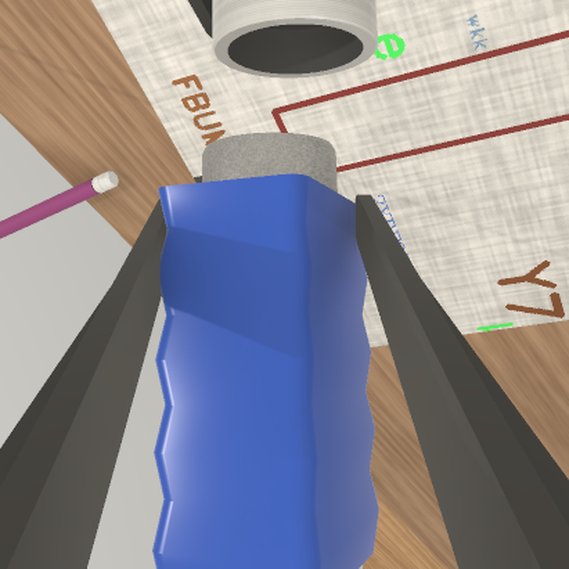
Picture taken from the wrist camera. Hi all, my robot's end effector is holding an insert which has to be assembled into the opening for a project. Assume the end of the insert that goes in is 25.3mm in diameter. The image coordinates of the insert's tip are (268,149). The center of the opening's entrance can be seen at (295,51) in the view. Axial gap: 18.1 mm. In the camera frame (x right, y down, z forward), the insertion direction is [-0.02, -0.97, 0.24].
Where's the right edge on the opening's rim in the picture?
(362,49)

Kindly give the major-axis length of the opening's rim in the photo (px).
135

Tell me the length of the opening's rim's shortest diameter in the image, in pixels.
50

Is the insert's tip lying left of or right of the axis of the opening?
Left

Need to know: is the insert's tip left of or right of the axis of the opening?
Left

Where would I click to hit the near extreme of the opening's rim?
(295,24)

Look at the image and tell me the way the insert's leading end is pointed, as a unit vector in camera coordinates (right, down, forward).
[-0.02, -0.97, 0.24]

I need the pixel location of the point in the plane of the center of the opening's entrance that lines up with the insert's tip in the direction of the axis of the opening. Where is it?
(267,59)

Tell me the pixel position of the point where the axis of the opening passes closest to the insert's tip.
(297,143)

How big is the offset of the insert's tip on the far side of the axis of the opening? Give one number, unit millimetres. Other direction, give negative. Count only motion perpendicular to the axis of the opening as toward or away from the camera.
3.8

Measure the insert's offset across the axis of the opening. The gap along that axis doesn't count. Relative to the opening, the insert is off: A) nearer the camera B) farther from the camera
B

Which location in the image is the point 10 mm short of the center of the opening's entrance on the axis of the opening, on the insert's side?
(296,101)
